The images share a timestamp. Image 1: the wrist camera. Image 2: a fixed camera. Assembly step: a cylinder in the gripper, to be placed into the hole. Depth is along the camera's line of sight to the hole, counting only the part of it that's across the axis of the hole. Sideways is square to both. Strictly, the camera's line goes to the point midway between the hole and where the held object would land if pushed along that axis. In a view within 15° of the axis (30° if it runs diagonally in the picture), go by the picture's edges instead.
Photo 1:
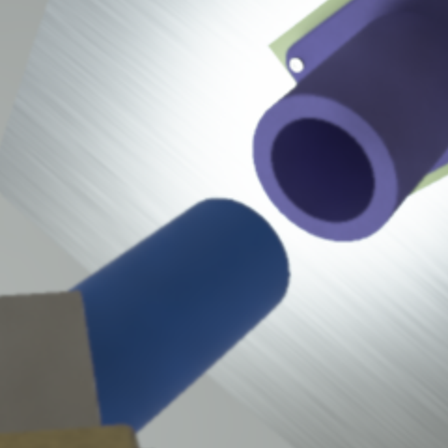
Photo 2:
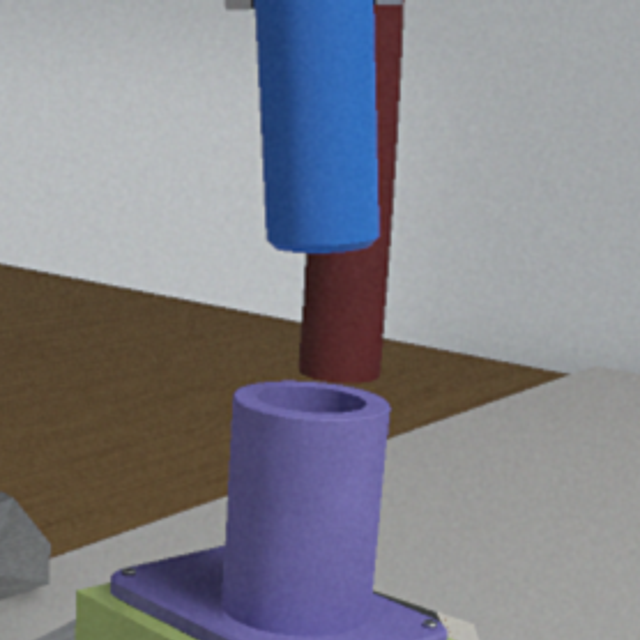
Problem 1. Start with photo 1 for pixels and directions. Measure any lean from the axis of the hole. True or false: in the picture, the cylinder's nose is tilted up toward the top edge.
False
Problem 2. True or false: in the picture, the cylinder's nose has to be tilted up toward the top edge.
True
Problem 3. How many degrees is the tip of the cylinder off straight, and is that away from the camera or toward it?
5.2°, away from the camera
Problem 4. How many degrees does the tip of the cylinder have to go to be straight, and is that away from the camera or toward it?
5.2°, toward the camera
